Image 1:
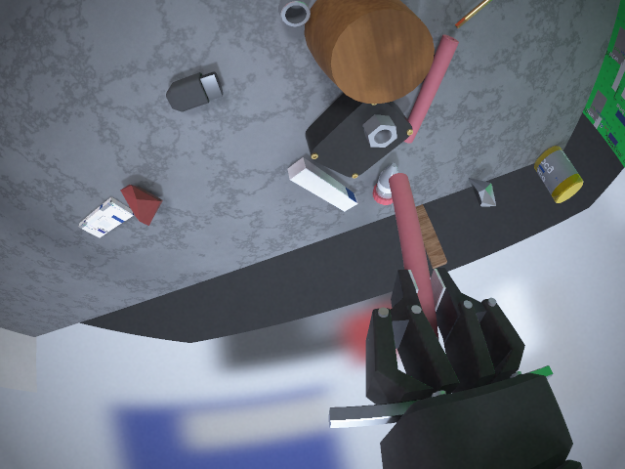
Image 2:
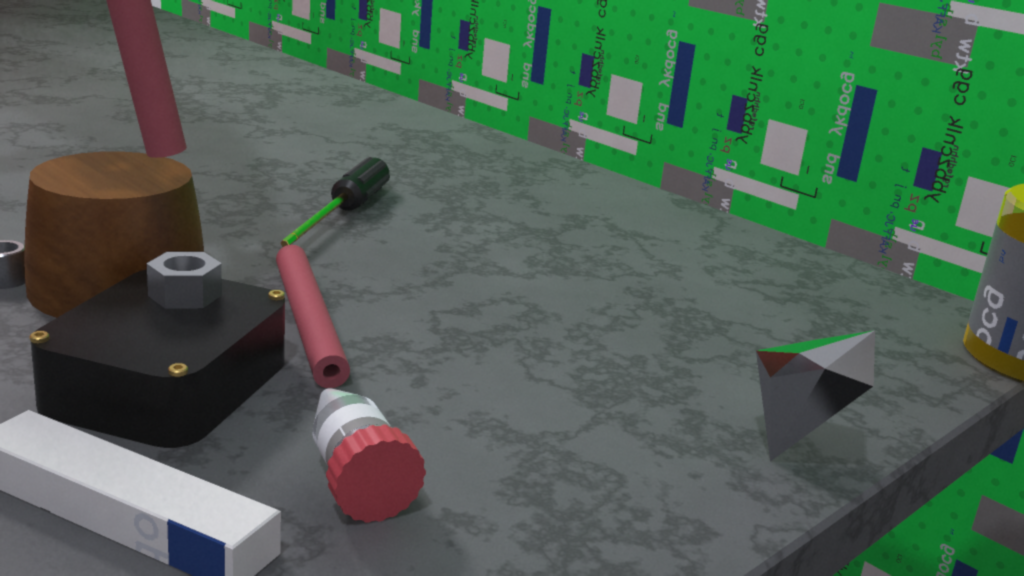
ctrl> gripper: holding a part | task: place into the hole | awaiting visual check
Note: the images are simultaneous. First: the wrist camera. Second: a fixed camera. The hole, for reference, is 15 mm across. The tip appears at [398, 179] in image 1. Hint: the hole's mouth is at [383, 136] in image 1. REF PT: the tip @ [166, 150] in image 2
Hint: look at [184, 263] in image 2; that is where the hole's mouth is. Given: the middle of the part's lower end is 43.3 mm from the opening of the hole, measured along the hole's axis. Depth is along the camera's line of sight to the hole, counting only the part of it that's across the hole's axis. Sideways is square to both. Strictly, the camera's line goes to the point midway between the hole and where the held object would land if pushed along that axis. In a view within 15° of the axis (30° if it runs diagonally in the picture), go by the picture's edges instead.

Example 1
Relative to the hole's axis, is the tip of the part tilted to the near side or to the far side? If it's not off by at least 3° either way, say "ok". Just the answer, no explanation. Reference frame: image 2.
ok
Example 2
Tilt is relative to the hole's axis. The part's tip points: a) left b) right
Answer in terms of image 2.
b
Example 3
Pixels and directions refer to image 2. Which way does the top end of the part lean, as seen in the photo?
Left
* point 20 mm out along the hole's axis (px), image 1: [392, 154]
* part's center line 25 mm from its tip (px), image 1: [405, 209]
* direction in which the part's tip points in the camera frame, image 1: [0.00, -0.87, 0.49]
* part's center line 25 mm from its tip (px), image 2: [149, 81]
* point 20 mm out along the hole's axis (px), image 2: [183, 212]
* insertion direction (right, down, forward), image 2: [-0.09, 0.92, 0.39]
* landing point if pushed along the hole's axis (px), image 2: [170, 264]
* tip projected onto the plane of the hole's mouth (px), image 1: [377, 137]
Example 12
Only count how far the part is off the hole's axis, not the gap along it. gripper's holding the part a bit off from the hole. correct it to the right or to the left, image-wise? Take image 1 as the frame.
to the right
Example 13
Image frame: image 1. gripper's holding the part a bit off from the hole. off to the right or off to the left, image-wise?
to the left
